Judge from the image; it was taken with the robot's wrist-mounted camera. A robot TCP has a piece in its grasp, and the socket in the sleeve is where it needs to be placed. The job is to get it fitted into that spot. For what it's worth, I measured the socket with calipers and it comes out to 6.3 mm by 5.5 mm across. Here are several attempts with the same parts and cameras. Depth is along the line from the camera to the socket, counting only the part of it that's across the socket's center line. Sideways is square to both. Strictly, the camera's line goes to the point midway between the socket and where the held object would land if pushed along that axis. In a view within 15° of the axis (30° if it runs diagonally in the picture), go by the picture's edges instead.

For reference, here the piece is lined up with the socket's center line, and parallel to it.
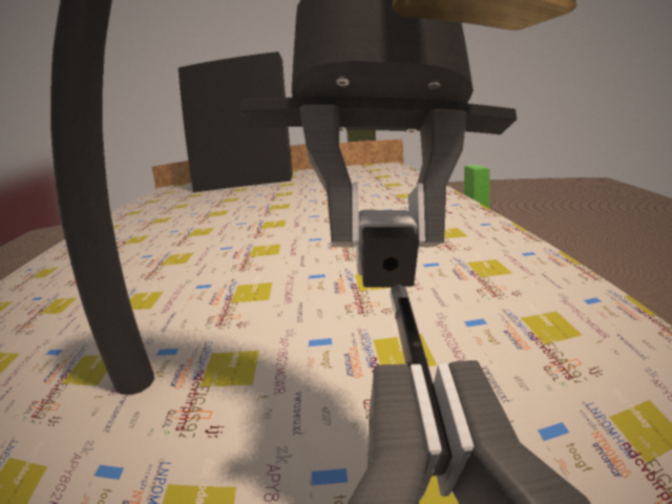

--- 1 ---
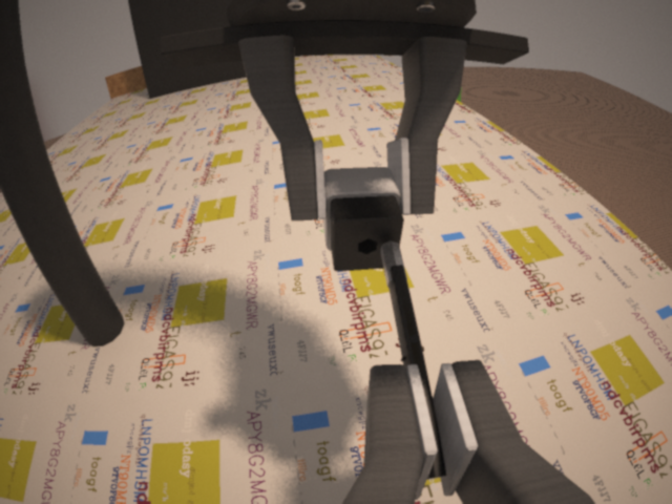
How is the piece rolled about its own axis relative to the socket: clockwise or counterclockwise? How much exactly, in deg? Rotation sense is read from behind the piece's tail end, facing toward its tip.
0 deg

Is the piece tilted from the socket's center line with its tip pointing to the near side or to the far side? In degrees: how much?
near side, 8 deg
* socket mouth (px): (367, 246)
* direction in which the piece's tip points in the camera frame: [-0.10, -0.79, 0.60]

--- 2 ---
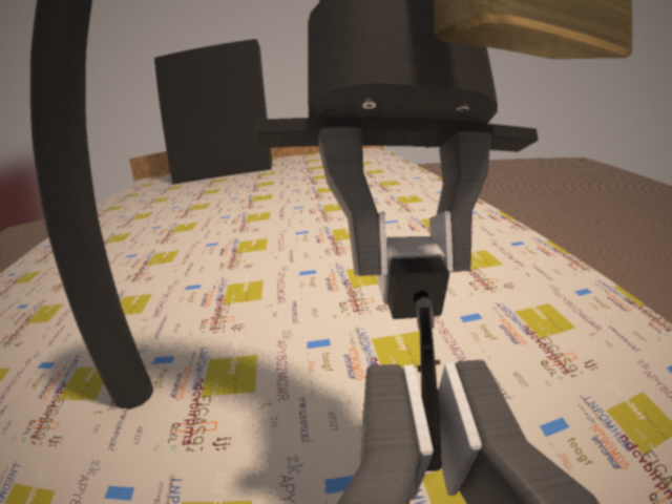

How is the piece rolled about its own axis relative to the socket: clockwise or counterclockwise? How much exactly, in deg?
counterclockwise, 12 deg

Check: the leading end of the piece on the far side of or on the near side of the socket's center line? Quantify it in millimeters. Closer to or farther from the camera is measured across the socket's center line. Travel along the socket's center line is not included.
near side, 4.9 mm

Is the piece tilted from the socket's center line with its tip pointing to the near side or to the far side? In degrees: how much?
far side, 14 deg
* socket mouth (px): (420, 296)
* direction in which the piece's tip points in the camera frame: [0.16, -0.35, 0.92]

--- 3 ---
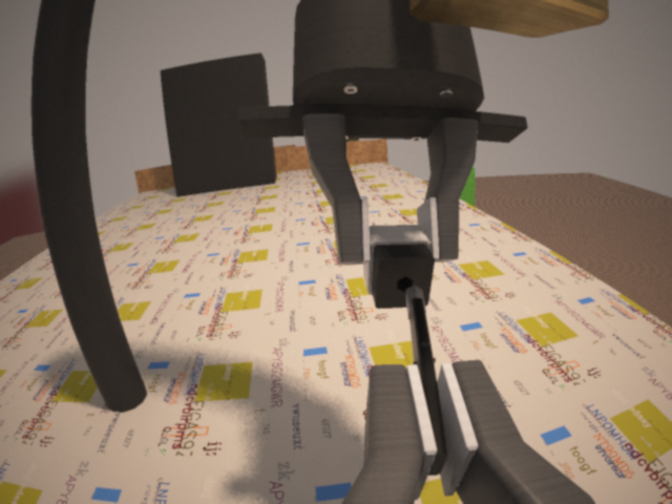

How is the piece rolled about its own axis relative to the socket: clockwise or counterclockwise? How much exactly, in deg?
0 deg

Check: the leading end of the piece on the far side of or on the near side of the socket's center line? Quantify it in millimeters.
near side, 1.4 mm

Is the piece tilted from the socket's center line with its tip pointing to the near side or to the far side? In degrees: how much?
far side, 4 deg
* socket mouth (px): (404, 284)
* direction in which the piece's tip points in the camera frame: [0.09, -0.45, 0.89]
